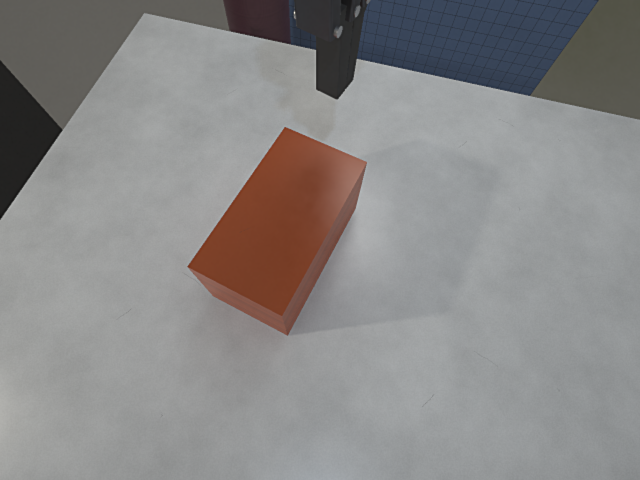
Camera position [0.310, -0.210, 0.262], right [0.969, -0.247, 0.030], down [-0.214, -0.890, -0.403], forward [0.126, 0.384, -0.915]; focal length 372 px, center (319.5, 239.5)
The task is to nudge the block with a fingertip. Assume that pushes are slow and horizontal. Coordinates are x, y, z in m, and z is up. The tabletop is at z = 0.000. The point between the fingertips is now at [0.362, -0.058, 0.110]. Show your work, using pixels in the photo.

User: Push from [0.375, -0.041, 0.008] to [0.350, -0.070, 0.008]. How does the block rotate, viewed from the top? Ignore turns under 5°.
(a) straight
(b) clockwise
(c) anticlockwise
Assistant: Center of mass: [286, 232]
Path: [336, 163] to [315, 199]
The line of the push goes through the center of mass.
That leaves almost no lever to turn it.
Answer: a
